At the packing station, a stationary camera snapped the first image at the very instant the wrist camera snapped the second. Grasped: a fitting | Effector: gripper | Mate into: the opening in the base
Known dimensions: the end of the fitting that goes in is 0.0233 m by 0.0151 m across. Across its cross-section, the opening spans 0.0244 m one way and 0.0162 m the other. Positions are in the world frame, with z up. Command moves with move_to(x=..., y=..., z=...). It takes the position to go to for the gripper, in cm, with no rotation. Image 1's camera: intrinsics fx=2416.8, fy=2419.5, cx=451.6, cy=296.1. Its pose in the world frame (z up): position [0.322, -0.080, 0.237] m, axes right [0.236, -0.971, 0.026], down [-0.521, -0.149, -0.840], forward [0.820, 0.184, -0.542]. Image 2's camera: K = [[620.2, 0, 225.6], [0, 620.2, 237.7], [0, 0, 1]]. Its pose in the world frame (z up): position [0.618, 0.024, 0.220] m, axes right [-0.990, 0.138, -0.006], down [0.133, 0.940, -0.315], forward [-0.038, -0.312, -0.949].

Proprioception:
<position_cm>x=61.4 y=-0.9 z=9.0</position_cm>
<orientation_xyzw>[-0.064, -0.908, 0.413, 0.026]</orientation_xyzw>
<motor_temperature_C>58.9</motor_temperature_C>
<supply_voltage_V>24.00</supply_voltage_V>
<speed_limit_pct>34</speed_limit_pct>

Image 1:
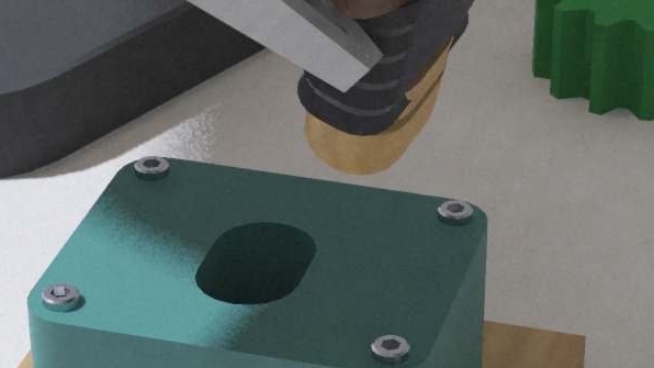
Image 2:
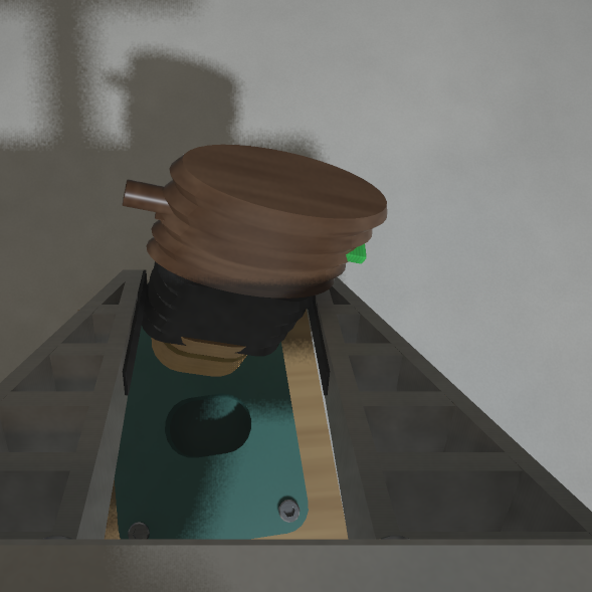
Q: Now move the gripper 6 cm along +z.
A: move_to(x=61.4, y=-0.9, z=15.0)
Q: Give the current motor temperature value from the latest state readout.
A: 58.9 C
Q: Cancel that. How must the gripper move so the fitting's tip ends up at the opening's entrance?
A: move_to(x=61.5, y=0.9, z=6.2)
